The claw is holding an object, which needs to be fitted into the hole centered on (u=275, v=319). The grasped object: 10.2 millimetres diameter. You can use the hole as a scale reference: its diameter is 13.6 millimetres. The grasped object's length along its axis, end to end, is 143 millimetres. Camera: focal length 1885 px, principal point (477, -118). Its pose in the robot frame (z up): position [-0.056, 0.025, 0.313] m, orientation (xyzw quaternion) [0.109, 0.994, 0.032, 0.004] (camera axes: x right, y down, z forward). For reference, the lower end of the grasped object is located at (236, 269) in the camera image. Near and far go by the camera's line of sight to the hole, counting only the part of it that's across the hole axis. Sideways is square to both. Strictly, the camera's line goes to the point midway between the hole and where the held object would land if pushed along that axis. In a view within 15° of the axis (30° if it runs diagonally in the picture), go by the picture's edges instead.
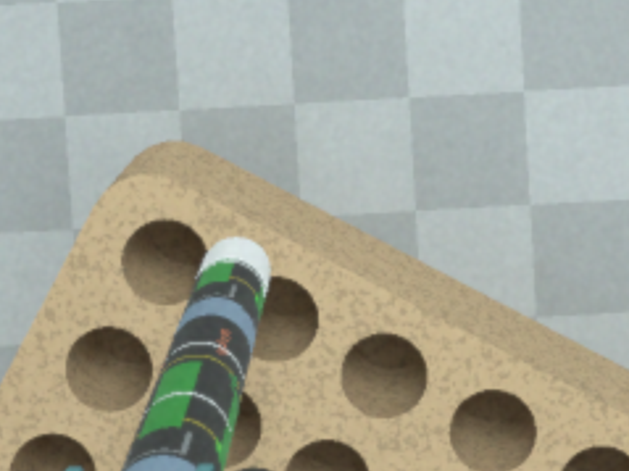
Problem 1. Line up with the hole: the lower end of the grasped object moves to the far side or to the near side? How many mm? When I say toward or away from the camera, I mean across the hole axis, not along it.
far side, 8 mm
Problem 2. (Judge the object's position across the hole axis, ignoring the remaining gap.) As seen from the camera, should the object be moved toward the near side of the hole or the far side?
far
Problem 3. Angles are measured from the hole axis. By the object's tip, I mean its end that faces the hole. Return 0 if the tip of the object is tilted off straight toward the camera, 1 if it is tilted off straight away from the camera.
1
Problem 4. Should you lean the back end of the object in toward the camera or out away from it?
away
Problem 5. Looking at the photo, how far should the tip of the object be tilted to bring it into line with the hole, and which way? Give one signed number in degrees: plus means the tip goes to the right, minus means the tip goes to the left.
2°
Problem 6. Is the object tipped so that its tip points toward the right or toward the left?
Its tip points toward the left.
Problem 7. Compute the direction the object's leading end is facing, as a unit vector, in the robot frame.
[0.06, 0.01, -1.00]
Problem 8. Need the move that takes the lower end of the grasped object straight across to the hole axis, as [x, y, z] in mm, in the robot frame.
[-2.2, 11.2, 0.0]
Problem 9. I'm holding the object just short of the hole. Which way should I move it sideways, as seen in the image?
Right.
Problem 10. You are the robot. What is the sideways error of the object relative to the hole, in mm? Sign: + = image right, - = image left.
-8 mm
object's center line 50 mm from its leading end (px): (205, 368)
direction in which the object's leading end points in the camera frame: [-0.05, -0.04, 1.00]
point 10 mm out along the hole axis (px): (267, 338)
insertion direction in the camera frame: [0.00, -0.06, 1.00]
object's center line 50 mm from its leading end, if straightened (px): (184, 379)
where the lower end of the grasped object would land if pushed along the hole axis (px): (244, 252)
